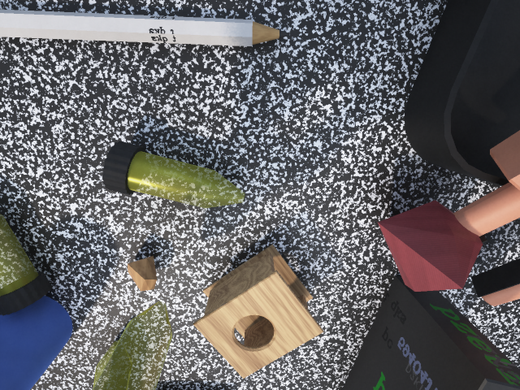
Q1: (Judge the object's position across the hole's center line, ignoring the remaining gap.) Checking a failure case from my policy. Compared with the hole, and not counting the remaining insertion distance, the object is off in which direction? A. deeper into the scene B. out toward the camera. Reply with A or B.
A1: B
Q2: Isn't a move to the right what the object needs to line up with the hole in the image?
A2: Yes
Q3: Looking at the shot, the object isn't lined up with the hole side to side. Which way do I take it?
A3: Right
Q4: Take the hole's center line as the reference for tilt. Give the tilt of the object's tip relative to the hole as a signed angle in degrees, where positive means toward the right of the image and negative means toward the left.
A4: -2°
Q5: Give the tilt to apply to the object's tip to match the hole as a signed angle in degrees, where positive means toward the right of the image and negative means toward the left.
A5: +2°
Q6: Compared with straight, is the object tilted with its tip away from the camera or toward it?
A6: It's tilted with its tip toward the camera.
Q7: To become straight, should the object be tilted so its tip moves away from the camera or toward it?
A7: It should be tilted so its tip moves away from the camera.
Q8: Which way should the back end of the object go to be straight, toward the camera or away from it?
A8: Toward the camera, by 2°.
